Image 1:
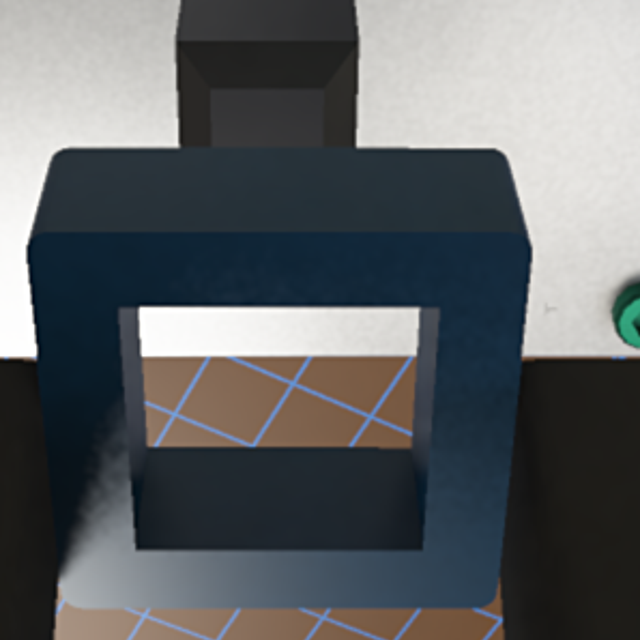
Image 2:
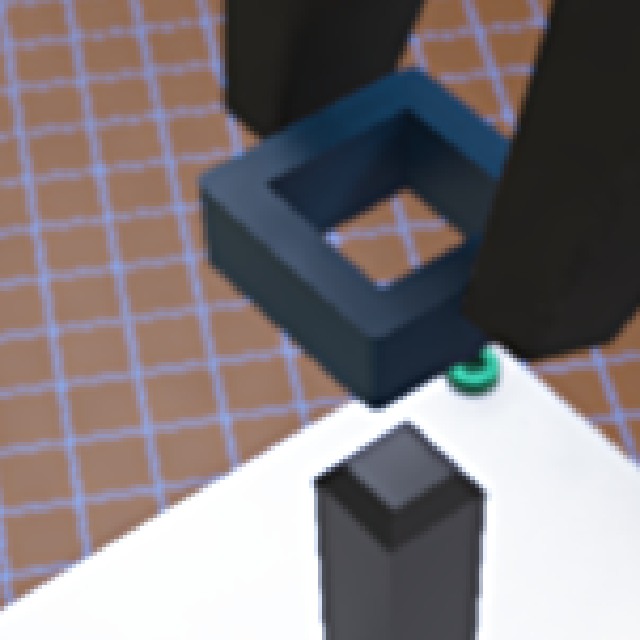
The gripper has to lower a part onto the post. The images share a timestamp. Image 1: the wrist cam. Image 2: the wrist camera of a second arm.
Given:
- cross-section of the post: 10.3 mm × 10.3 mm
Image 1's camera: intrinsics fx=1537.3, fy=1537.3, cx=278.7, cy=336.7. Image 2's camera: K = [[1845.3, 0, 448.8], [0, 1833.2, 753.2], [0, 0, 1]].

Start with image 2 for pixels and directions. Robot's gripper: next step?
It's lined up and straight, so slide it straight on.
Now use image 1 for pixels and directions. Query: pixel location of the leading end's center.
[279, 337]
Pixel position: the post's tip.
[267, 140]
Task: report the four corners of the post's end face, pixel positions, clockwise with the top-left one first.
[210, 88], [324, 88], [322, 189], [212, 189]
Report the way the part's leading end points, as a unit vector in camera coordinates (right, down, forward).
[0.00, -0.55, 0.83]
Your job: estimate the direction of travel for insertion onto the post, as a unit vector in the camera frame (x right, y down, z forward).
[0.00, -0.55, 0.83]
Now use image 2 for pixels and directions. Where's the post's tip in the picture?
[399, 467]
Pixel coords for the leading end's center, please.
[394, 276]
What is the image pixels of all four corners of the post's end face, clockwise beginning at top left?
[343, 462], [404, 425], [454, 471], [393, 510]
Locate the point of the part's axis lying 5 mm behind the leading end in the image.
[395, 221]
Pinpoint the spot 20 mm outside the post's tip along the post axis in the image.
[399, 281]
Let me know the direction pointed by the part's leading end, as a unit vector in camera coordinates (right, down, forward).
[-0.03, 0.53, 0.85]
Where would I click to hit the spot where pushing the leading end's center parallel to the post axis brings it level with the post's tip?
[395, 461]
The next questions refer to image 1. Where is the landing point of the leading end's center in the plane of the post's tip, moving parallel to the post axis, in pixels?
[279, 142]
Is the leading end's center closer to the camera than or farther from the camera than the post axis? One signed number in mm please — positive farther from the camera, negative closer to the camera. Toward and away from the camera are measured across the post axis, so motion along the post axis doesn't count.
0.1
